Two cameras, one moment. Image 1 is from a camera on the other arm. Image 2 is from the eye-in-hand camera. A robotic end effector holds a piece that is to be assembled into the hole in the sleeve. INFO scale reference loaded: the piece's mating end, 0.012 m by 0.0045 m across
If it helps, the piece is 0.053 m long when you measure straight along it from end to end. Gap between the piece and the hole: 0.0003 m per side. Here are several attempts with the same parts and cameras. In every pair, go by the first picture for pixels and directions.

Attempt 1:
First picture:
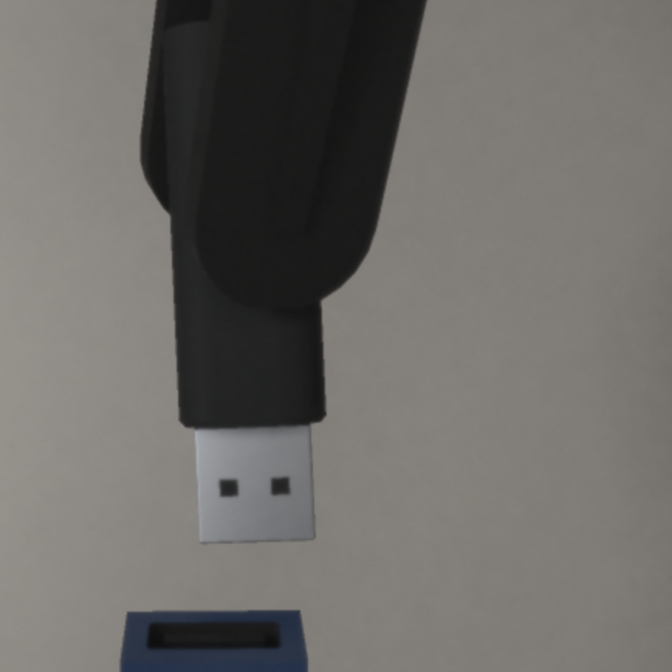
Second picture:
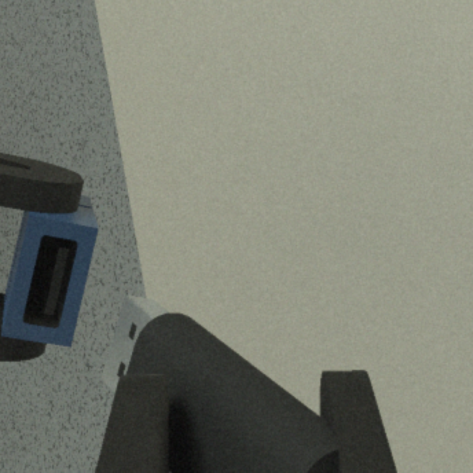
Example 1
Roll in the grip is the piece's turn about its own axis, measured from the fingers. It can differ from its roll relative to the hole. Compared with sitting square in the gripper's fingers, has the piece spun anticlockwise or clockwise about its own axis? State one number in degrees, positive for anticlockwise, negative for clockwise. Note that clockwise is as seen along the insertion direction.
-19
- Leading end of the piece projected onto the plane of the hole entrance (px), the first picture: [257, 579]

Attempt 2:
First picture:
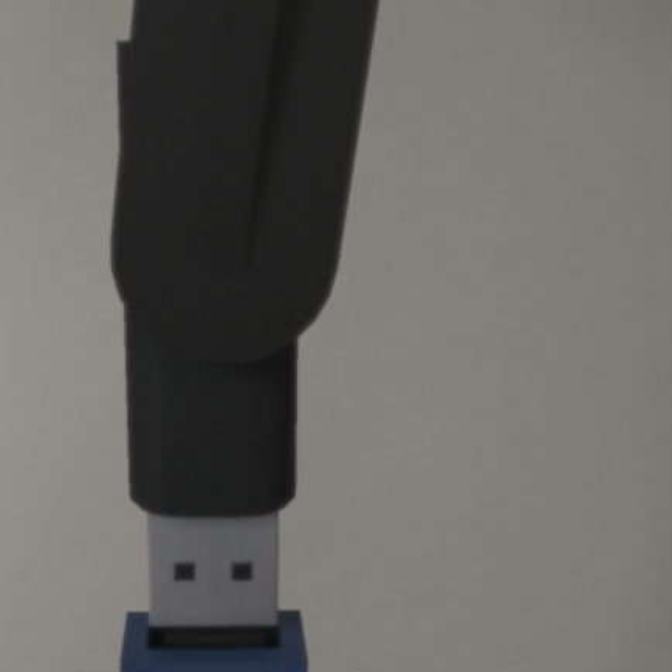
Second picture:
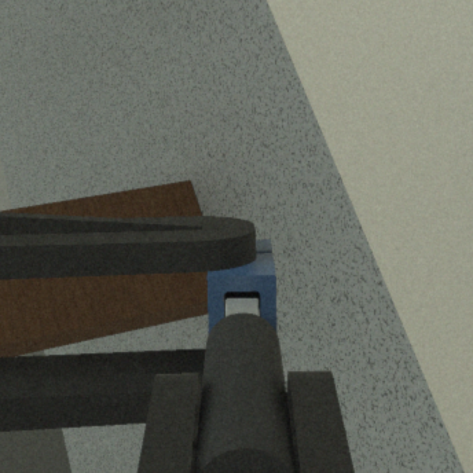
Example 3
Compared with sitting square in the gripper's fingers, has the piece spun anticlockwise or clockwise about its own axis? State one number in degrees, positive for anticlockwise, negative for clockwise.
0
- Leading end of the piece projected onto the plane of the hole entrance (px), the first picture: [213, 635]
